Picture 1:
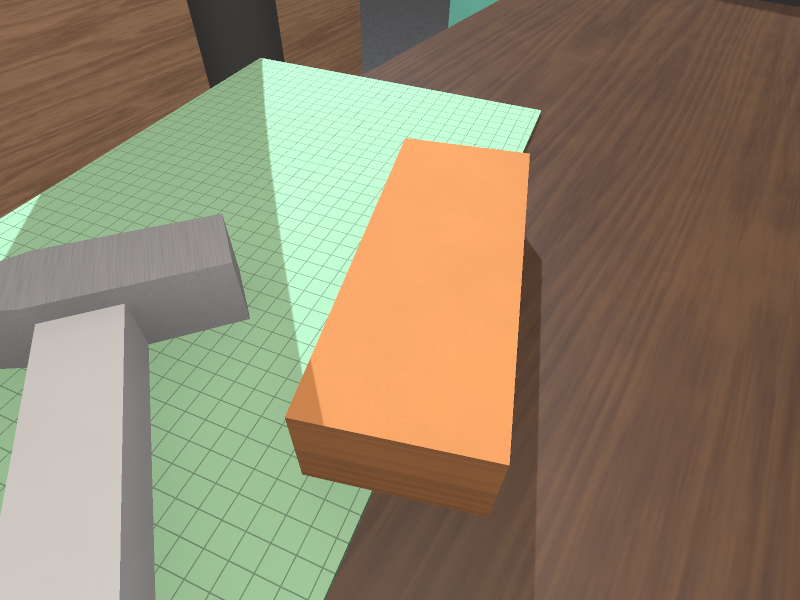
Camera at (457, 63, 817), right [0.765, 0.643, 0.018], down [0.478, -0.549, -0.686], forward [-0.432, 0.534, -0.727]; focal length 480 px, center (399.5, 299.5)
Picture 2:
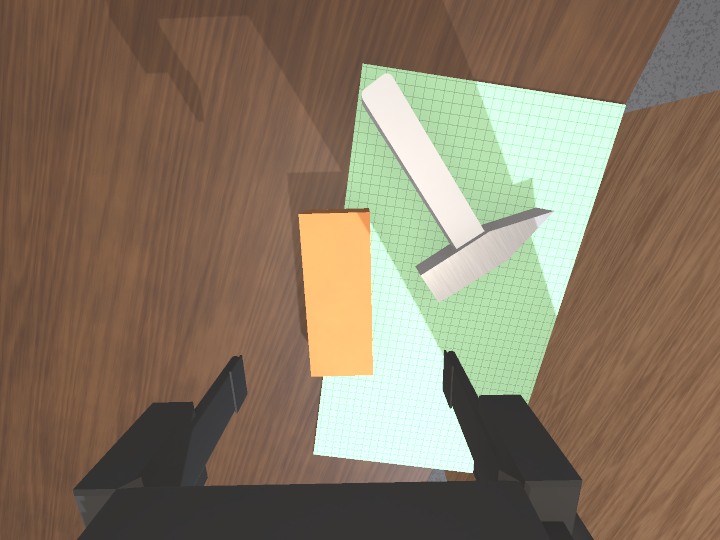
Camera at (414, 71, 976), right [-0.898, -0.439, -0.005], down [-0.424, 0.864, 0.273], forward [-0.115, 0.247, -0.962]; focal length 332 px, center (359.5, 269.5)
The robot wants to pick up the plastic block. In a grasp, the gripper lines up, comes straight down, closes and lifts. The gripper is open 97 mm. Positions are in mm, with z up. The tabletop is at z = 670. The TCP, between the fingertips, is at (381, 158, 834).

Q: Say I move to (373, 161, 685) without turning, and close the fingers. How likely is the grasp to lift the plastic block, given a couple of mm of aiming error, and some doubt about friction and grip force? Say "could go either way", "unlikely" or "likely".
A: could go either way
